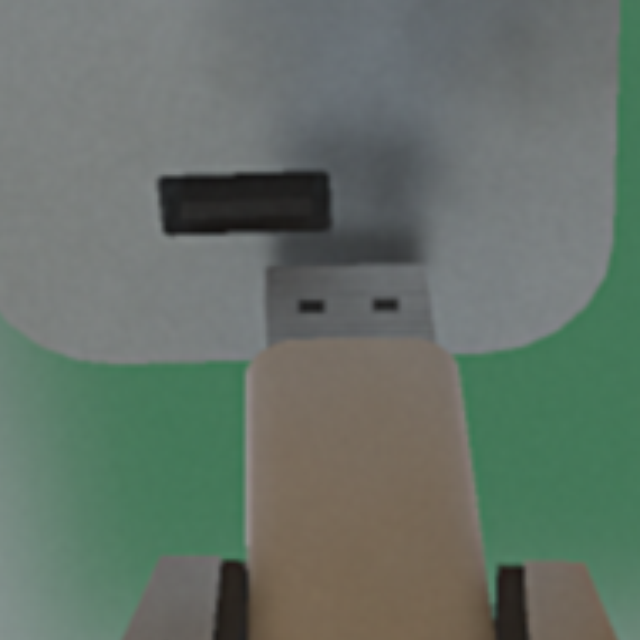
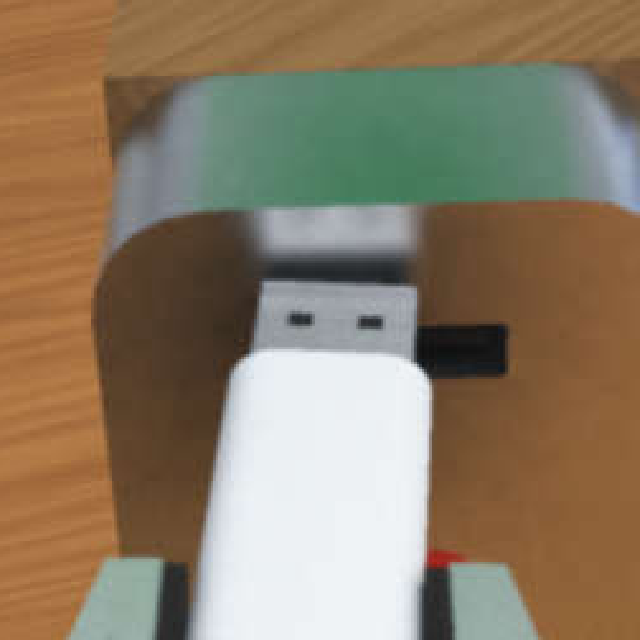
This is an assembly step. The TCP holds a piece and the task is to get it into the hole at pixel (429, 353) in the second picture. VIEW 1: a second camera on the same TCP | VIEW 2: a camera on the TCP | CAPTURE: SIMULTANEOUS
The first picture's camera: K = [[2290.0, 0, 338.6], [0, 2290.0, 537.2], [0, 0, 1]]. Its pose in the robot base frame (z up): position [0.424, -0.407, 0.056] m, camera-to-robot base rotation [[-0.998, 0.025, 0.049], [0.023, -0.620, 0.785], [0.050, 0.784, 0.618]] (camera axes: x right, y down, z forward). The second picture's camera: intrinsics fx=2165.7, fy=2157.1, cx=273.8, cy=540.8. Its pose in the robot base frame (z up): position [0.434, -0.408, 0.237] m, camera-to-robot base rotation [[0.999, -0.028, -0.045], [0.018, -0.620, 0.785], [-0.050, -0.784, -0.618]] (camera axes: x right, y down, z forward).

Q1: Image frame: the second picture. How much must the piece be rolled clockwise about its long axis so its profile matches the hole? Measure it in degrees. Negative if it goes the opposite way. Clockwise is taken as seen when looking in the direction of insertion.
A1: -3.0

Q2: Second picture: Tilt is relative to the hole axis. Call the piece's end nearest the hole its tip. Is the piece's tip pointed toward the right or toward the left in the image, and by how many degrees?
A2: Toward the right, 3.3°

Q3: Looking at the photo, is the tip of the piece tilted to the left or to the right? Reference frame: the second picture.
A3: To the right.

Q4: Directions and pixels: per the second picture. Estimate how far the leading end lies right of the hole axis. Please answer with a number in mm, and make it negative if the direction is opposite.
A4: -7.0

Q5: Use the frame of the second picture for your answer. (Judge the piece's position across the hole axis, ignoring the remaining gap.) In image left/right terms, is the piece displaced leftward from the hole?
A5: Yes

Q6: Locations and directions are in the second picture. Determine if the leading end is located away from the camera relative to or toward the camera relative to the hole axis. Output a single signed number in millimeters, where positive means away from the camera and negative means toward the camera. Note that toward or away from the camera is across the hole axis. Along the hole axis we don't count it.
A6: -6.3

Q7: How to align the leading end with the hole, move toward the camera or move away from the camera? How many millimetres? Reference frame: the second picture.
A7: Away, 6.3 mm
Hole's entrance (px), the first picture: (245, 203)
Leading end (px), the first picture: (345, 289)
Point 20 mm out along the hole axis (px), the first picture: (229, 355)
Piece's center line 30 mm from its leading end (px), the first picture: (363, 541)
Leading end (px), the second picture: (339, 306)
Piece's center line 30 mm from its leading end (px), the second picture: (314, 543)
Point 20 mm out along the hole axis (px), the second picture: (438, 502)
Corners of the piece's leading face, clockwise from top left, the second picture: (262, 278), (417, 285), (414, 333), (262, 327)
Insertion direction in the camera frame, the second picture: [0.02, -0.62, 0.78]
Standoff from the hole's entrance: 2.4 mm
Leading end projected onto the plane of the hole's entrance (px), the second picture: (338, 290)
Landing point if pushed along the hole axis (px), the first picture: (345, 272)

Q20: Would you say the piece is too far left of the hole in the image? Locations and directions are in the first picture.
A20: No

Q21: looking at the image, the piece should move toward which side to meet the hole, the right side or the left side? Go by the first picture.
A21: the left side
